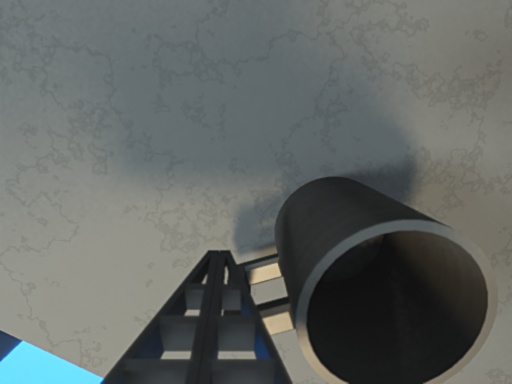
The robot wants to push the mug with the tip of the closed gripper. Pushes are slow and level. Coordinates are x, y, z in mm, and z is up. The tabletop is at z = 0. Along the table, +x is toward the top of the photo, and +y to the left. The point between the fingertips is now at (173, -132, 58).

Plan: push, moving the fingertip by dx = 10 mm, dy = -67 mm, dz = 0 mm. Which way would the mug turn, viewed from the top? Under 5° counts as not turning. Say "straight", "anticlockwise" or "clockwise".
clockwise

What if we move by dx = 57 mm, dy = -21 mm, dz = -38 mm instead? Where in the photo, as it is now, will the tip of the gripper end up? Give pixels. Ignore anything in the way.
(265, 110)

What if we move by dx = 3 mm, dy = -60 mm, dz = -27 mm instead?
(346, 223)
